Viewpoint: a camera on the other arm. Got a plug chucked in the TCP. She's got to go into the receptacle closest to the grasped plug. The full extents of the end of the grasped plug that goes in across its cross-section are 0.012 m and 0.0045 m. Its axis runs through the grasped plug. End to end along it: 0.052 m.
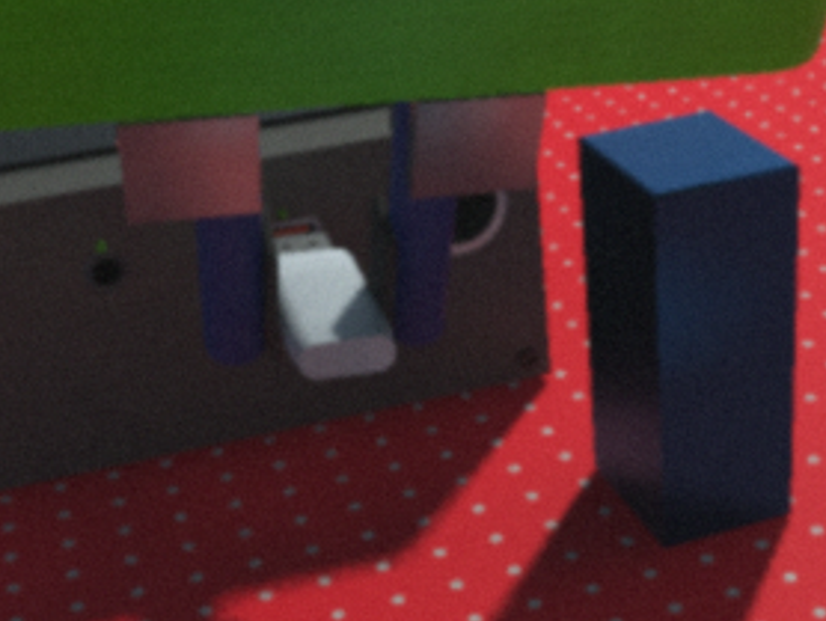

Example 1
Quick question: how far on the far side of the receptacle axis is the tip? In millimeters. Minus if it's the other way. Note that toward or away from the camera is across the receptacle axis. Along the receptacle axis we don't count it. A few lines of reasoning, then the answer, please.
Tip at x=294, y=245, receptacle at x=286, y=238
Gap along the axis ≈ 10.9 mm
Pushed straight in, it lands at x=285, y=226
Its miss has a component of 11.5 px towards the camera
Scale that way ≈ 4.57 px/mm
Offset = 11.5 / 4.57 = 2.5 mm
=> -2.5

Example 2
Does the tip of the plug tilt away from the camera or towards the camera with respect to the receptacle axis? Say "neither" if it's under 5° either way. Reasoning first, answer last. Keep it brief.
If it were straight, the plug would be seen about 24° from end-on
It's seen about 24° from end-on
Its rear end leans 24 - 24 = 0°
=> neither

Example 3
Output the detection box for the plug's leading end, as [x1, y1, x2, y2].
[264, 232, 325, 259]

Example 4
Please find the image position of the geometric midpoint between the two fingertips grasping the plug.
x=325, y=331

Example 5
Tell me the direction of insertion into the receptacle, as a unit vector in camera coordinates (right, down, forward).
[-0.28, -0.48, 0.83]

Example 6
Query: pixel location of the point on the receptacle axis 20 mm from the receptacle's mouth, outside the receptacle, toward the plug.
x=303, y=275

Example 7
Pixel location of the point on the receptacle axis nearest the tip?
x=295, y=258
